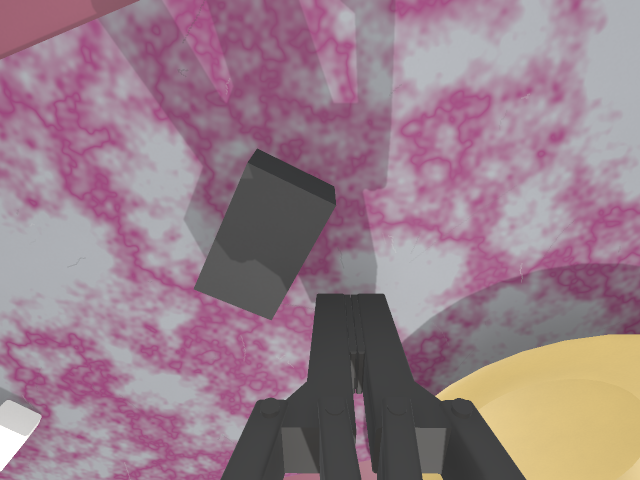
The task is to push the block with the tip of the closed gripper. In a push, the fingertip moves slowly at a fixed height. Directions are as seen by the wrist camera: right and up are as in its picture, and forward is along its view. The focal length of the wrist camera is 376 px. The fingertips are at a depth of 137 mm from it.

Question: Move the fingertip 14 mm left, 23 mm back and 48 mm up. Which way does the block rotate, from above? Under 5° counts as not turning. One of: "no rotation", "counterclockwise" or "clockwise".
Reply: counterclockwise
